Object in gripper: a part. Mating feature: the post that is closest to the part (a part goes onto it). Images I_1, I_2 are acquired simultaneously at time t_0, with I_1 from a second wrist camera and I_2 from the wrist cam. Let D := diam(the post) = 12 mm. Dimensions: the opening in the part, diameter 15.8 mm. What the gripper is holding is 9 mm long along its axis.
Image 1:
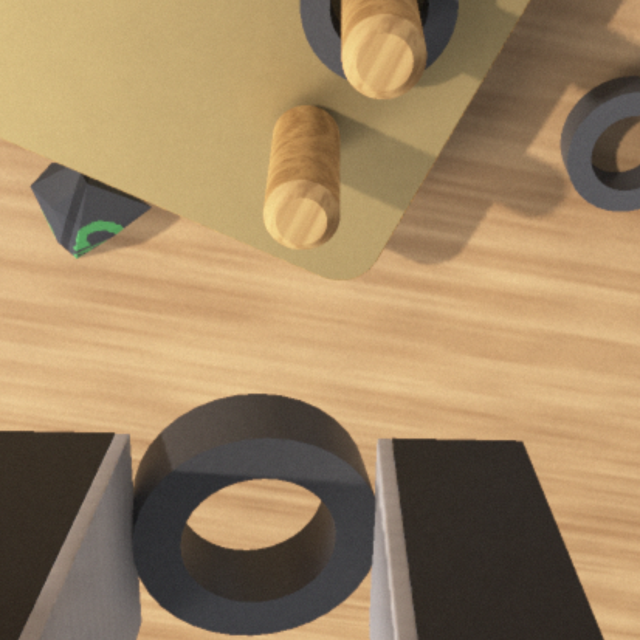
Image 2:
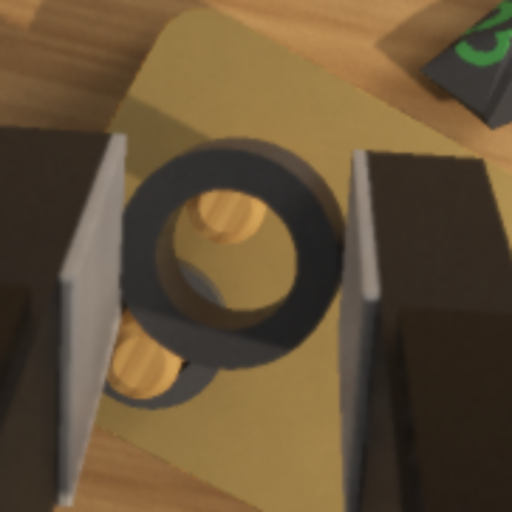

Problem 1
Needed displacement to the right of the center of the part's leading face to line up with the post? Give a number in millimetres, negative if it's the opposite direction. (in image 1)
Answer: 3.6

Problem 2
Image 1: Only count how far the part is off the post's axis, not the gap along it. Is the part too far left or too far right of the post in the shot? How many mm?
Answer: Left, 3.6 mm

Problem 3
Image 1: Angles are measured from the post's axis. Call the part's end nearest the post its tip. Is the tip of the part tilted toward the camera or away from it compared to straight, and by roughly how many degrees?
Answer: Away from the camera, 7°

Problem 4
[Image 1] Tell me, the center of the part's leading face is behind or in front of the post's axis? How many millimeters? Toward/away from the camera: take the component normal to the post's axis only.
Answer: 1.5 mm behind
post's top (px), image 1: (301, 221)
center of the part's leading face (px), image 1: (251, 492)
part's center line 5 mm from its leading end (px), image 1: (255, 520)
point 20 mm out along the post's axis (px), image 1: (297, 288)
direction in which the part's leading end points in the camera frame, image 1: [-0.16, -0.53, 0.83]
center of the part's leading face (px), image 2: (240, 244)
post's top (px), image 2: (225, 206)
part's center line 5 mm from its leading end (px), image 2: (232, 253)
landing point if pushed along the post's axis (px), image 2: (250, 199)
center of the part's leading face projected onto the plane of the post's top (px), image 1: (277, 228)

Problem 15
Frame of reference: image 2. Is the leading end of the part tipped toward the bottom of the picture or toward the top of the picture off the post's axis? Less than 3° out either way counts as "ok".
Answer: up

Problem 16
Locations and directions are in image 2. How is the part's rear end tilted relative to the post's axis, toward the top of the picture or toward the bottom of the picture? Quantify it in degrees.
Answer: 6° down
